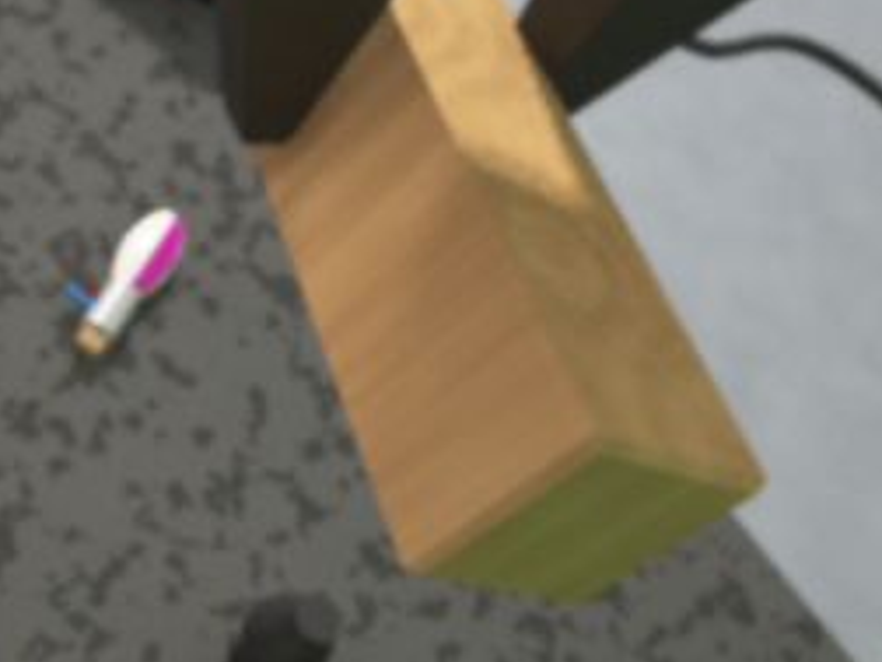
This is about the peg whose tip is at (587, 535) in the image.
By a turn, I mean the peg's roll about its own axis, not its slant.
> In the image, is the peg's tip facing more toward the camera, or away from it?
Toward
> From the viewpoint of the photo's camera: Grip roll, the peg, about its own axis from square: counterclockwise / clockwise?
Clockwise
